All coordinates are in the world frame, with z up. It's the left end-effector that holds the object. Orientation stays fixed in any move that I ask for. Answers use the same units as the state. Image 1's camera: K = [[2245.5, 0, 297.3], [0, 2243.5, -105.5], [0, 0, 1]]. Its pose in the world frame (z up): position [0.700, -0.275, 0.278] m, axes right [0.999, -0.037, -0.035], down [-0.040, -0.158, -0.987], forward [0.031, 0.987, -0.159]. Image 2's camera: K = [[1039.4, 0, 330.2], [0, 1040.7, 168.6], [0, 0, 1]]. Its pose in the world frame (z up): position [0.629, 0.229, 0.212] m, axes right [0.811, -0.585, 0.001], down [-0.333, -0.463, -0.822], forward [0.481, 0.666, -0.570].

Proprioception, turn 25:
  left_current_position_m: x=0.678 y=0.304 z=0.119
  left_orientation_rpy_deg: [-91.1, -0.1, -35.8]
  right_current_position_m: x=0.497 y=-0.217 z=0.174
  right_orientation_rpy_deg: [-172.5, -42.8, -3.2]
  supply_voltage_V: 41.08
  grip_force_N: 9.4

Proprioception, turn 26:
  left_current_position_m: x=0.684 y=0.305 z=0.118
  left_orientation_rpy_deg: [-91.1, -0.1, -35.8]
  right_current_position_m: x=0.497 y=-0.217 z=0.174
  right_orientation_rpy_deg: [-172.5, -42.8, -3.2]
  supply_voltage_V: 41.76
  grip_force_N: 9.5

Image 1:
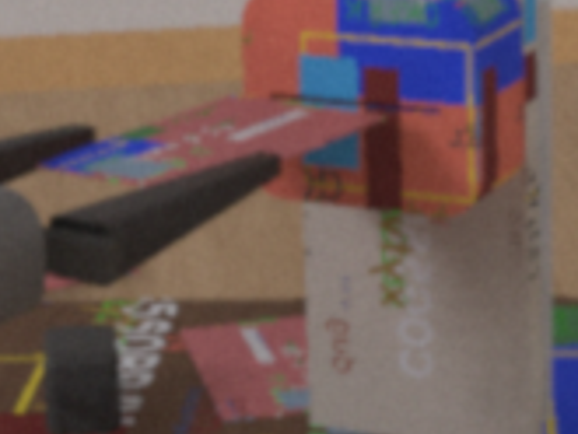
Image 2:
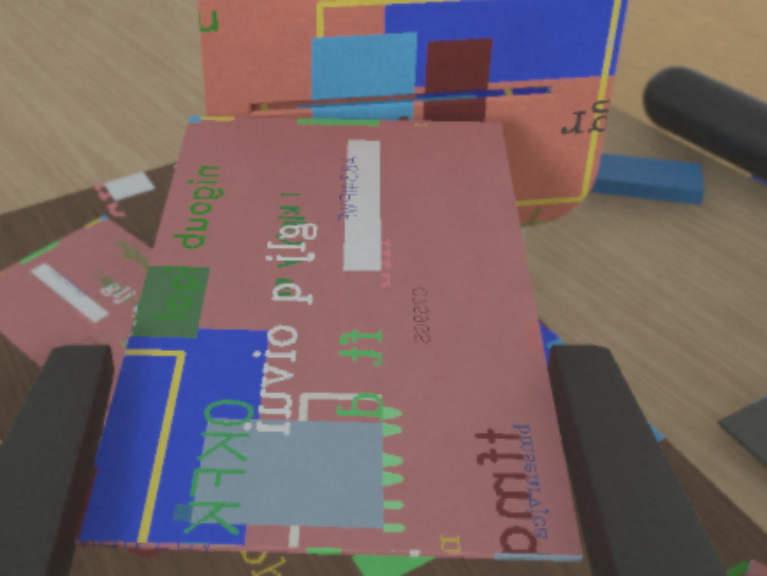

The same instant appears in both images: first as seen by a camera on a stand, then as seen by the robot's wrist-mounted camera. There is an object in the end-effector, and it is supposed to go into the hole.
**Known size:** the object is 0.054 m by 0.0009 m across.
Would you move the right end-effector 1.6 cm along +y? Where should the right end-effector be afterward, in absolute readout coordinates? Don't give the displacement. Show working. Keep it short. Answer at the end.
Now at x=0.497 y=-0.217 z=0.174
Move by x=0.000 y=0.016 z=0.000
x: 0.497 + 0.000 = 0.497
y: -0.217 + 0.016 = -0.201
z: 0.174 + 0.000 = 0.174
Final answer: x=0.497 y=-0.201 z=0.174

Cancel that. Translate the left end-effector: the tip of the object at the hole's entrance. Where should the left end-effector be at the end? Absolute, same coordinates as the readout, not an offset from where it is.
x=0.697 y=0.304 z=0.118
